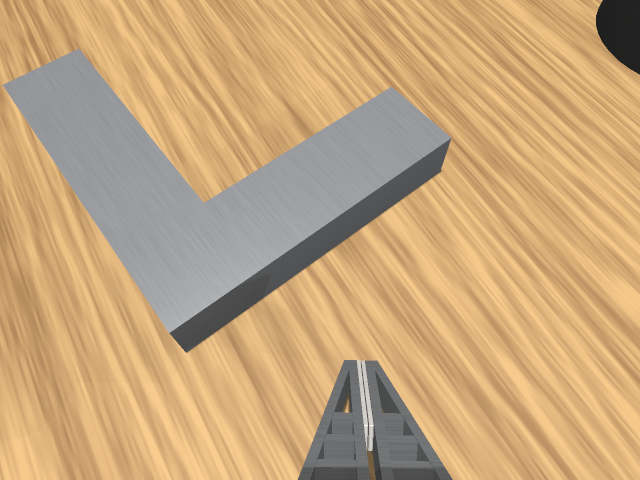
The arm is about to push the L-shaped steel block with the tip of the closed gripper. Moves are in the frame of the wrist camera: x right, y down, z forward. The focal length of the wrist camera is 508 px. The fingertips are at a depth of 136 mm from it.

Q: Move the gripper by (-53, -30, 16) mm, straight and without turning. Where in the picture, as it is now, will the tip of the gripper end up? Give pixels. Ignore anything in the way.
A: (179, 258)

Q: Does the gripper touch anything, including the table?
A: Yes.
